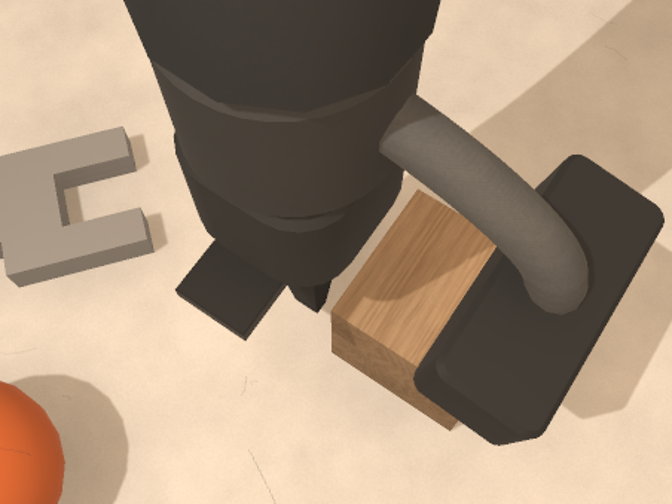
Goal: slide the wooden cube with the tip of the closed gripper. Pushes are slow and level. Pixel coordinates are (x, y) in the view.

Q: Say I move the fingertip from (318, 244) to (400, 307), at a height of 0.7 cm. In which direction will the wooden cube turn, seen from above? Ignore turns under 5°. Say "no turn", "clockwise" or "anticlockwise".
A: no turn
